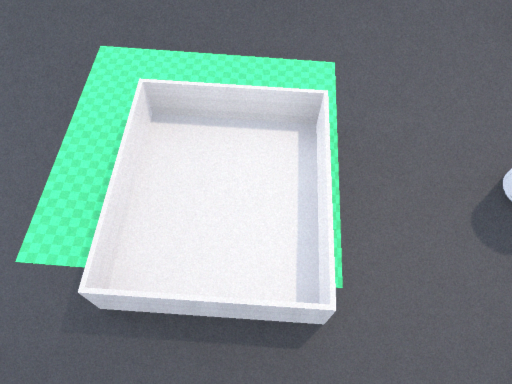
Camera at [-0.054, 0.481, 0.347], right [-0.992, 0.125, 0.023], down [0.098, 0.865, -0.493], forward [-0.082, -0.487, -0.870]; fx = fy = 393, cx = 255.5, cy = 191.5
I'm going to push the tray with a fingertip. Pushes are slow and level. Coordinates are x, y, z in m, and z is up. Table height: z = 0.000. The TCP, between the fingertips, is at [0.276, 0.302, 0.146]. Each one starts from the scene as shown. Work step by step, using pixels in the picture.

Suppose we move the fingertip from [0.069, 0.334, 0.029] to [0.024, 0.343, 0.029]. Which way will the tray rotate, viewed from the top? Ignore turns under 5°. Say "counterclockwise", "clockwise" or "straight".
Center of mass: [224, 195]
Path: [83, 241] to [136, 244]
Looking along the push, its line passes 0.061 m right of the center of mass.
Pushing on the right turns it counterclockwise.
Answer: counterclockwise

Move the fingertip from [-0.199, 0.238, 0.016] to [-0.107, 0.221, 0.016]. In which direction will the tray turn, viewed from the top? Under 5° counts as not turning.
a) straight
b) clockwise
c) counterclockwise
Center of mass: [224, 195]
Path: [355, 135] to [267, 129]
Looking along the push, its line passes 0.084 m right of the center of mass.
Pushing on the right turns it counterclockwise.
Answer: c
